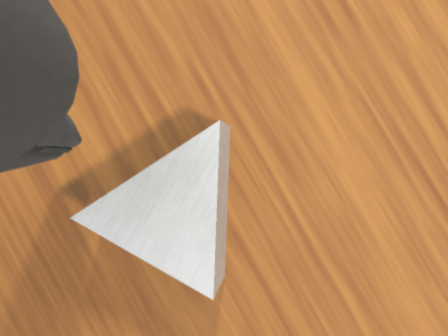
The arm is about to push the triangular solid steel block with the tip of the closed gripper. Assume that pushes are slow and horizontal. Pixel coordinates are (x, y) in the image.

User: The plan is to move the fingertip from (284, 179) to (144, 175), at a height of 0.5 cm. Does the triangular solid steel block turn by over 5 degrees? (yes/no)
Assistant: yes
